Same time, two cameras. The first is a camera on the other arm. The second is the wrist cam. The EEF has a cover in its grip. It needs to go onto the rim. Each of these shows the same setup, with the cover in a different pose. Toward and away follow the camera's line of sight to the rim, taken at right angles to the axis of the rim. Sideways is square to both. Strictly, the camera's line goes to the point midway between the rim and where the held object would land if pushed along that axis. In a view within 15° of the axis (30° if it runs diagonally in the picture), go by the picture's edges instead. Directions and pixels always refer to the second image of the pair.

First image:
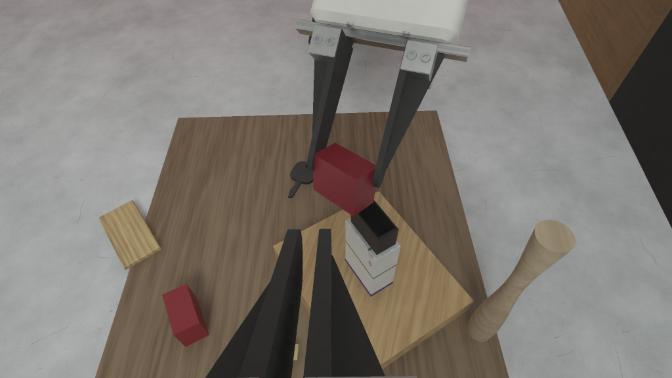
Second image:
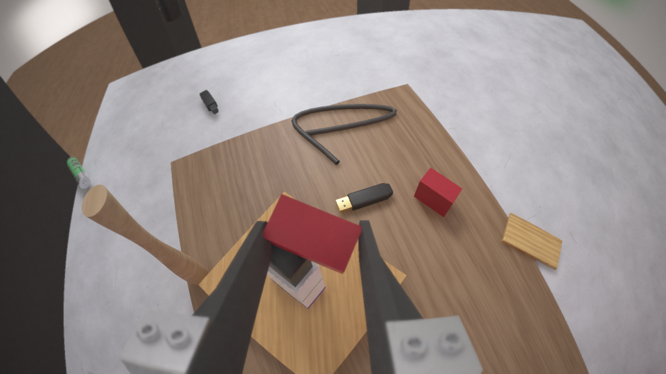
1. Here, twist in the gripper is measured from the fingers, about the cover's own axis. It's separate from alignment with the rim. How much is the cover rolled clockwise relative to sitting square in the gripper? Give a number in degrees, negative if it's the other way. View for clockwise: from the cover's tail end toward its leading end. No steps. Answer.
+23
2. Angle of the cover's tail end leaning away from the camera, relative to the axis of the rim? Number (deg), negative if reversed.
-12
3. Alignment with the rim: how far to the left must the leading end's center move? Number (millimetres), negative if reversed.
+20.1
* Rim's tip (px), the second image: [276, 249]

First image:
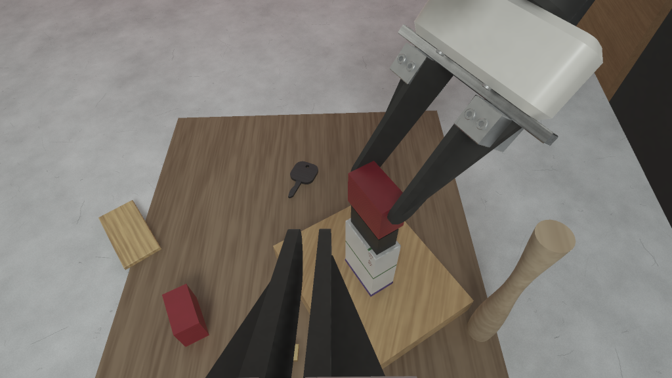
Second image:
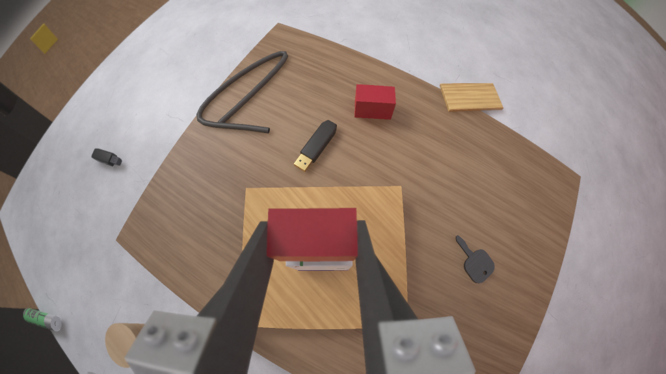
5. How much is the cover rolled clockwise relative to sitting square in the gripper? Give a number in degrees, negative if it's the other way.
0
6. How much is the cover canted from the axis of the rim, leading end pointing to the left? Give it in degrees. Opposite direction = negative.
0
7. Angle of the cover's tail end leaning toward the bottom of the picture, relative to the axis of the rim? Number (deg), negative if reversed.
0
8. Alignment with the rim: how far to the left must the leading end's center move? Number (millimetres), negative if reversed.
0.0
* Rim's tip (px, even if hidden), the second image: [316, 243]

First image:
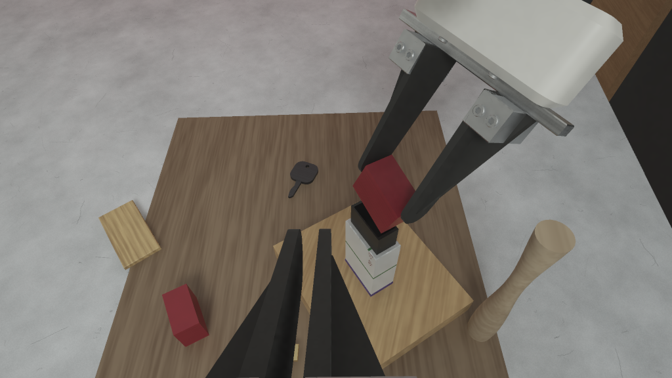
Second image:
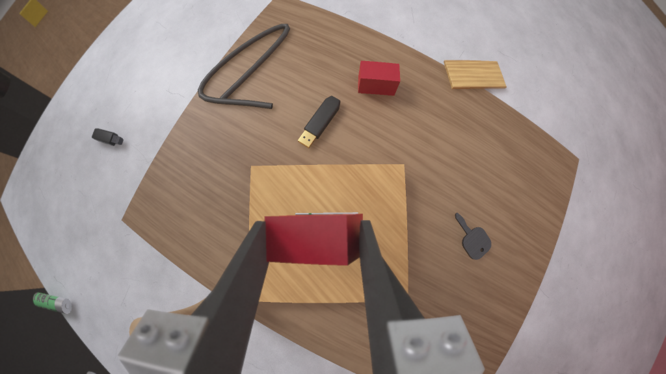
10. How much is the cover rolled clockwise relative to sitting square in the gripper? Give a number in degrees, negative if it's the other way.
-1
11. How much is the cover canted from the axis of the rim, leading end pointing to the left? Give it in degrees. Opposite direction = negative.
-18
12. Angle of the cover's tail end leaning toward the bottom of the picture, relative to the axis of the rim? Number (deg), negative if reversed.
+6
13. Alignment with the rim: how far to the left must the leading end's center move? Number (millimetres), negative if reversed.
+0.9
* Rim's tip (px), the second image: [326, 229]

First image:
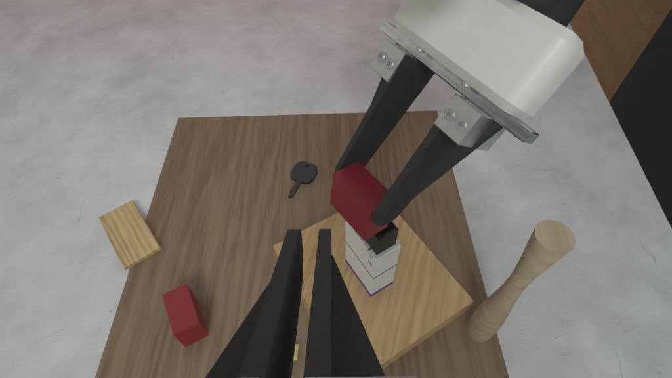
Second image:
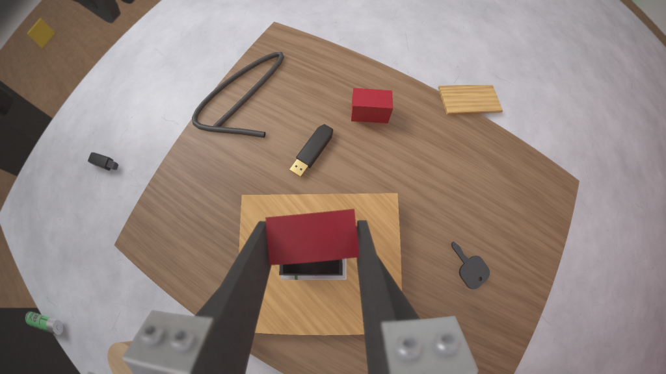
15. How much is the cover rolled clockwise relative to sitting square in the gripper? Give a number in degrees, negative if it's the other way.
-5
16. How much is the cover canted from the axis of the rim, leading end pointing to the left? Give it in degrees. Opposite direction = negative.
0
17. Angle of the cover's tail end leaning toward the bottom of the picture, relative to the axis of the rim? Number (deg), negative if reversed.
+7
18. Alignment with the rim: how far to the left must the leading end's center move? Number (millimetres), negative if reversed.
+3.0
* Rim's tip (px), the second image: [310, 260]

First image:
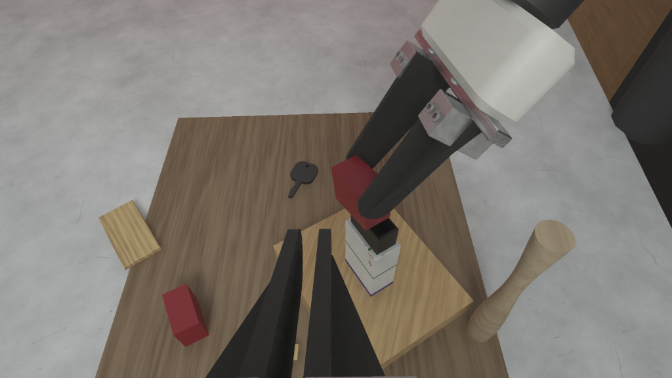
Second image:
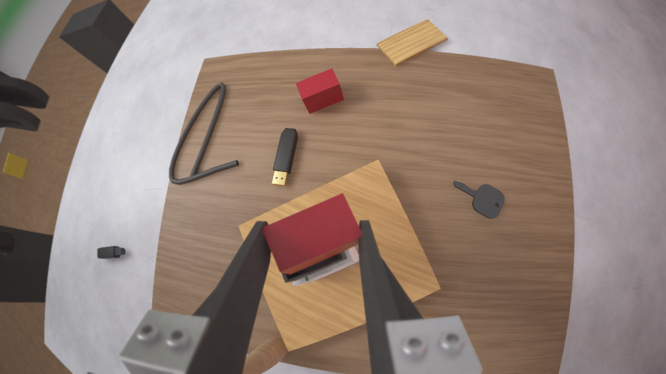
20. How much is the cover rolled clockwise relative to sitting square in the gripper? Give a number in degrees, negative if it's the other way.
-24
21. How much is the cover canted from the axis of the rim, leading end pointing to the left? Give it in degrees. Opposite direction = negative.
+9
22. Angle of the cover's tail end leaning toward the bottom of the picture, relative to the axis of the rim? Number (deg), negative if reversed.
-4
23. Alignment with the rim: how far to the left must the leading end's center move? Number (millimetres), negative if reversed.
+5.5
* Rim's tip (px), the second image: [307, 256]
